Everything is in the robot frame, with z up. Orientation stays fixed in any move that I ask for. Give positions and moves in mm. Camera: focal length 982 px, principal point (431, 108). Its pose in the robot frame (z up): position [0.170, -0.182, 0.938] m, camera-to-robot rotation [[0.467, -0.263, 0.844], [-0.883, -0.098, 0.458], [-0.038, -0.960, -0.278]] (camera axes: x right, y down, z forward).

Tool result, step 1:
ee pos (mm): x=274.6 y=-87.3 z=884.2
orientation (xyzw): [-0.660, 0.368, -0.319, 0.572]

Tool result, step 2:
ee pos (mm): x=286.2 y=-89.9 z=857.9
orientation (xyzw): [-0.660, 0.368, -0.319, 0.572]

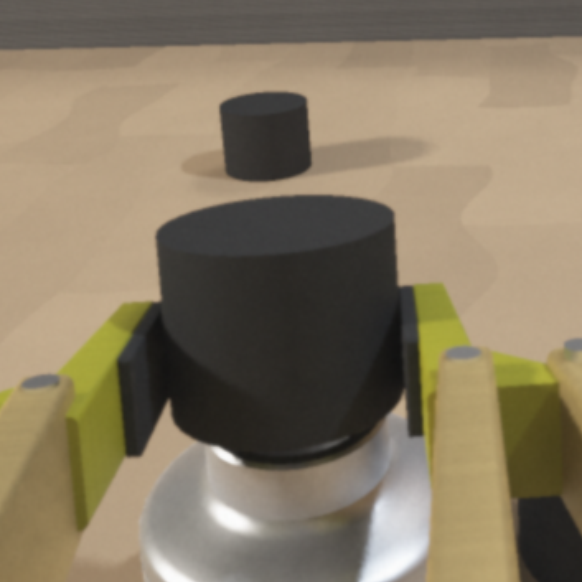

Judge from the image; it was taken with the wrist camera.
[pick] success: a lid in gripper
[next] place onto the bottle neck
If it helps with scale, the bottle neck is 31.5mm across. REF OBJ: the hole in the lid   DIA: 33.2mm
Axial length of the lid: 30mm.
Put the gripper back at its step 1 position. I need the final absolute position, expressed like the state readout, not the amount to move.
x=274.6 y=-87.3 z=884.2
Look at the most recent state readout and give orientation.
[-0.660, 0.368, -0.319, 0.572]
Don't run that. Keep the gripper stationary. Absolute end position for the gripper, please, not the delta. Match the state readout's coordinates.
x=286.2 y=-89.9 z=857.9
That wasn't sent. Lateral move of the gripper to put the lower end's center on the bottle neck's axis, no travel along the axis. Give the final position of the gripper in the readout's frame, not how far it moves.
x=290.9 y=-87.3 z=857.9
